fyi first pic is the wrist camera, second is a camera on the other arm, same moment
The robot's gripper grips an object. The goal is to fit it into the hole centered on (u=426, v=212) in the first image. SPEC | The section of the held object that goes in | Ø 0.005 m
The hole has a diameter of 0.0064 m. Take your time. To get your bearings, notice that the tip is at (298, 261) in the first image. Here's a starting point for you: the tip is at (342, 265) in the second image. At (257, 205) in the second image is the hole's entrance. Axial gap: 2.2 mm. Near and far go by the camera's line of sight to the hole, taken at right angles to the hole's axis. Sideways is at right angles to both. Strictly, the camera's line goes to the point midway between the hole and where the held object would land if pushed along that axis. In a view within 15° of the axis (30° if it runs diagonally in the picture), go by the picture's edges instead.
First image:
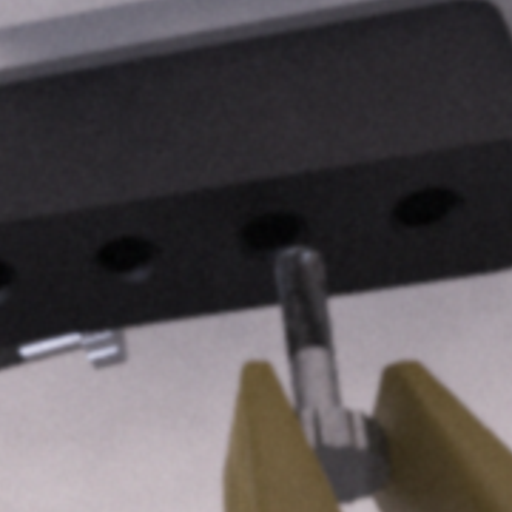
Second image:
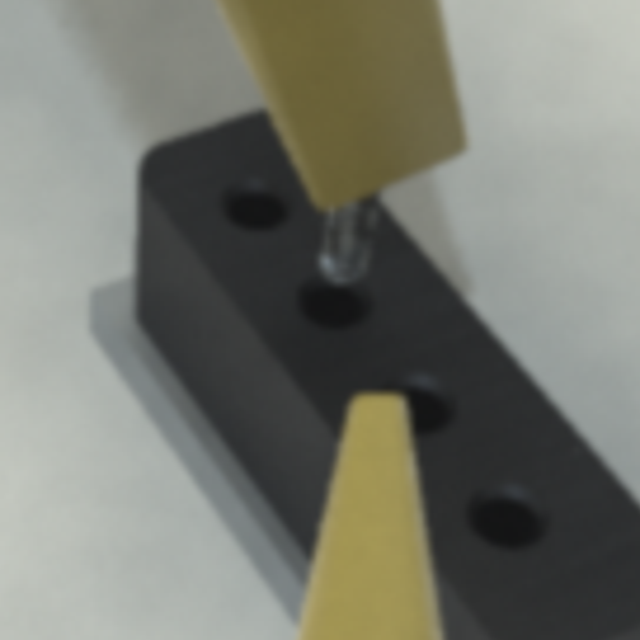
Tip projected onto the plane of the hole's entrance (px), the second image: (340, 280)
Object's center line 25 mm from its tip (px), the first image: (324, 450)
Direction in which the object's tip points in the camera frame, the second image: [-0.07, 0.61, 0.79]
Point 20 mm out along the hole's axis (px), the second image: (269, 63)
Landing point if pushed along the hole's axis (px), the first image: (294, 246)

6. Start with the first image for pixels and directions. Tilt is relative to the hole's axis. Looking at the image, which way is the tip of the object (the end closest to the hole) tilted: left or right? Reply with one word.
right

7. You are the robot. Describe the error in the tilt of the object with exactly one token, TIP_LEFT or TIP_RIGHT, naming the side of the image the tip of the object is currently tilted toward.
TIP_RIGHT
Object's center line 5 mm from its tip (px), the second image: (349, 234)

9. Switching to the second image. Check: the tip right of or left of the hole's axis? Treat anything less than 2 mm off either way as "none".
Right

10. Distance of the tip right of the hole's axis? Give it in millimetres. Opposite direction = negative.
+9.7

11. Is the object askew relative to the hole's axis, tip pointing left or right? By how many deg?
Left, 3 degrees
